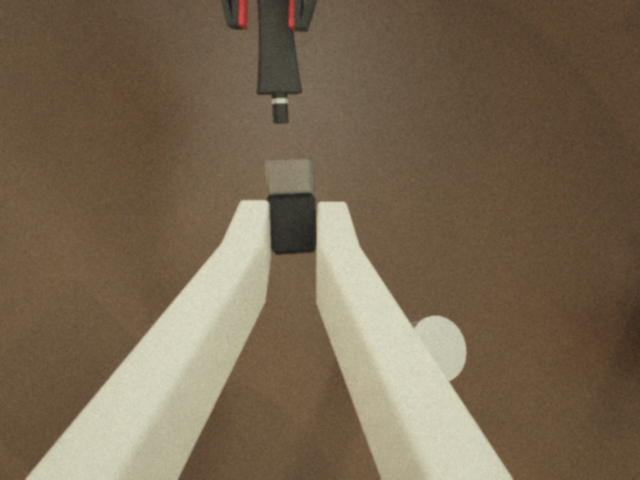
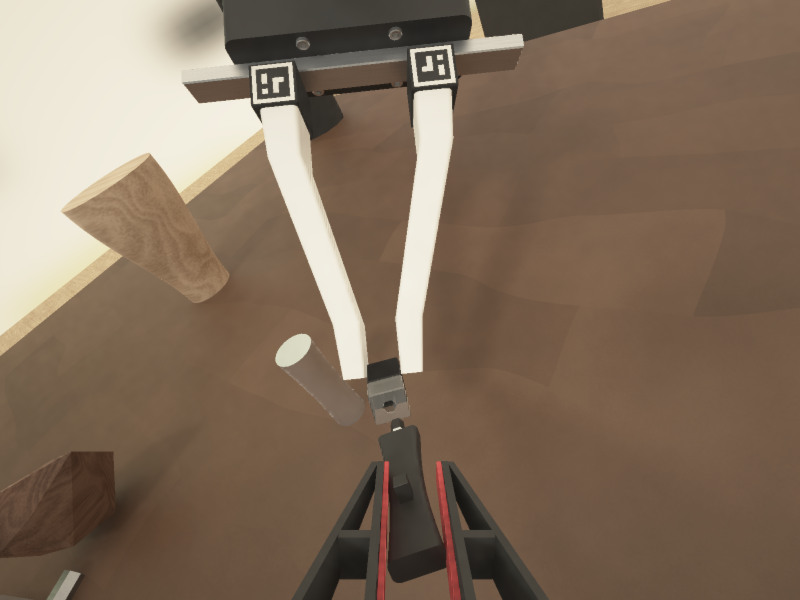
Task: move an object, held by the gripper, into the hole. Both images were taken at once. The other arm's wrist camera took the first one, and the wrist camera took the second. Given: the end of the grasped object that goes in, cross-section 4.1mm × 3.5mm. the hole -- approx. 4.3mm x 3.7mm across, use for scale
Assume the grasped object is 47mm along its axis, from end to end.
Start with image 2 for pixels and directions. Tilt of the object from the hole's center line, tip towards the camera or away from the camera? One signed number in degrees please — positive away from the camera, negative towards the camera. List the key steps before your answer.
If it were straight, the object would be seen about 33° from end-on
It's seen about 33° from end-on
Its tail end leans 33 - 33 = 0°
So: 0
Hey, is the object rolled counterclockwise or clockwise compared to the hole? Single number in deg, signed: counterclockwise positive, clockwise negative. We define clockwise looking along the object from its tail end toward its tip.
4
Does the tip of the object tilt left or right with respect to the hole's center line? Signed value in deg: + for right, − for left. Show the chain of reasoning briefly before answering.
Tip at (397, 423)
30 mm back along its center line: (408, 498)
If it were straight, that would be at (408, 498)
The difference has a component of 0.0 px left
At about 4.47 px/mm, that's 0.0 / 4.47 = 0.0 mm
Its tail end leans asin(0.0 / 30) = 0° that way
So: 0
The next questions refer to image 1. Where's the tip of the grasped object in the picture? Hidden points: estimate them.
(281, 123)
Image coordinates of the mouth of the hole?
(288, 159)
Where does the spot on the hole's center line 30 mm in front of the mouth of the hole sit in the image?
(282, 38)
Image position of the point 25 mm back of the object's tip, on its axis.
(275, 21)
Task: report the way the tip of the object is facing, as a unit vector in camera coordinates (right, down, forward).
[0.04, 0.99, 0.14]
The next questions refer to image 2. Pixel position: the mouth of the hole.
(389, 406)
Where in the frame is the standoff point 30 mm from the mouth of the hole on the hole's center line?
(398, 471)
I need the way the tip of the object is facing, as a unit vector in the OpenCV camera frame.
[-0.09, -0.28, 0.96]
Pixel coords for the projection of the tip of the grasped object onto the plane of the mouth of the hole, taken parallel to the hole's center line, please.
(394, 406)
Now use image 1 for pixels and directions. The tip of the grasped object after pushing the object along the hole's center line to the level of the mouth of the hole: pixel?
(282, 159)
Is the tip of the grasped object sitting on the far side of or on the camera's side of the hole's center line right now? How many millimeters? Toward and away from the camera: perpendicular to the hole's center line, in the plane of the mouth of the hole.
Far side, 0.3 mm
